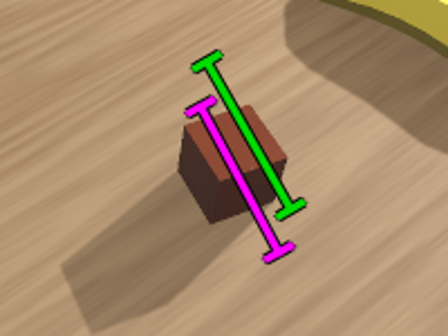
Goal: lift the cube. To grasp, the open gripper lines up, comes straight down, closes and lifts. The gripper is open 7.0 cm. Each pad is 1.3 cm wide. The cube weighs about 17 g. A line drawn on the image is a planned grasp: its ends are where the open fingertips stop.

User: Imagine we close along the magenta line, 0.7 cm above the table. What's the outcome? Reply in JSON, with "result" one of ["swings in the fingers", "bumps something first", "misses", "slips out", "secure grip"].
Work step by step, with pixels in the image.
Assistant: Open fingertips: [200, 106] and [278, 252]
Way in: clear.
The fingers overlap it by 2.0 cm from their tips.
Width at the pads: 2.7 cm
Once gripped, the pads press on it head-on.
Weight: about 17 g
Center of mass: [229, 164], 0.4 cm horizontally from the middle of where it's gripped
The pads can hold that.
Answer: {"result": "secure grip"}
